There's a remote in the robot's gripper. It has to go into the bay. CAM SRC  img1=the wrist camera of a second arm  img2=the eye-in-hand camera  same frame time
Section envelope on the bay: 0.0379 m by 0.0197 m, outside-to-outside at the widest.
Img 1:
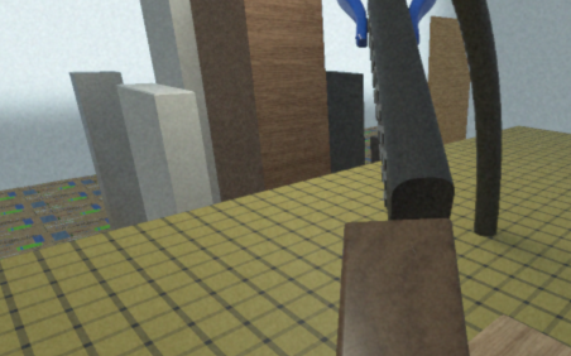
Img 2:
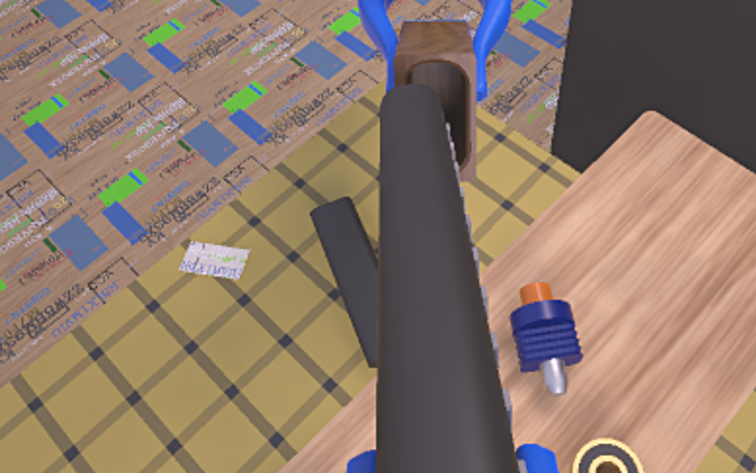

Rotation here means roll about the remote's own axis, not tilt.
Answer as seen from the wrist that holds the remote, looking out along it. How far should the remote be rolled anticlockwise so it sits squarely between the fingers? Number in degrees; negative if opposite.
-3
